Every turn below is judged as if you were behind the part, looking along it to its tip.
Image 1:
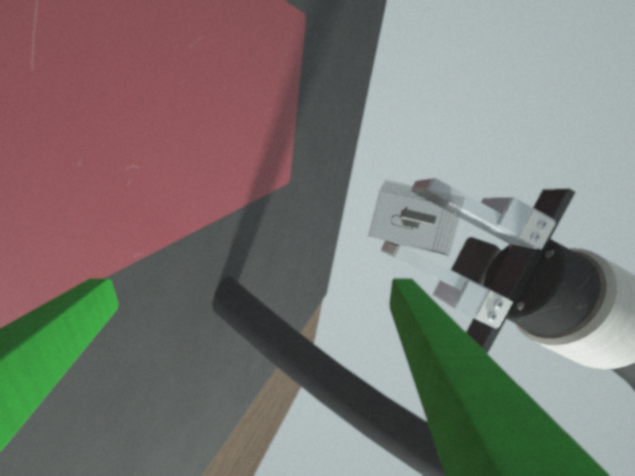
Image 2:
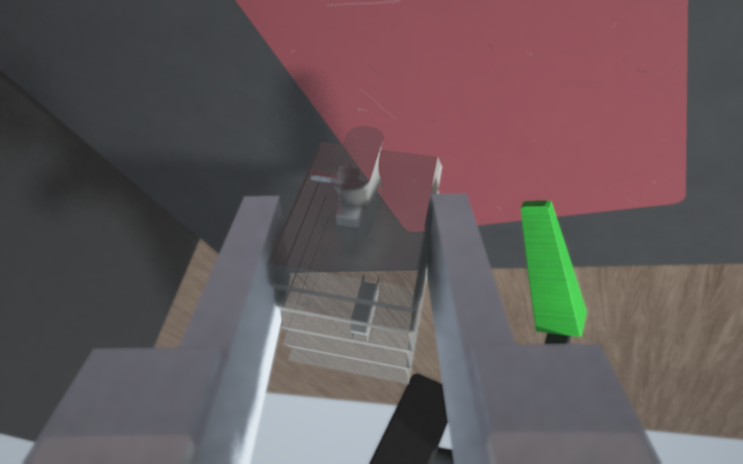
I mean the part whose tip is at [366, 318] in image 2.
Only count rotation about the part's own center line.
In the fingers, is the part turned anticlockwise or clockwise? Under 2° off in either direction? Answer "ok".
clockwise

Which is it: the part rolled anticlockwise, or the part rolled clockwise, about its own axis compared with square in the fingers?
clockwise
